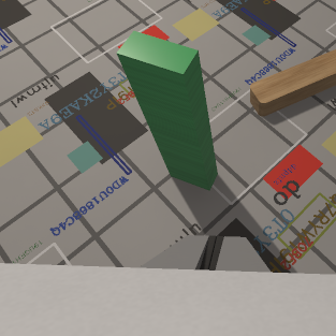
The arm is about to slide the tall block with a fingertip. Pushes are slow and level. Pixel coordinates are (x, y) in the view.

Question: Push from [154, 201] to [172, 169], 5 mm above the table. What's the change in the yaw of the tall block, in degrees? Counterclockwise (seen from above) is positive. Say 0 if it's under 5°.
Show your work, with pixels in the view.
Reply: In the view, it goes mostly up.
The center of mass is at [180, 129]. Projected to the push's height, it's at [193, 172].
The push's line passes left of the center of mass.
Pushing up, left of the center of mass, turns it clockwise.
Answer: -26
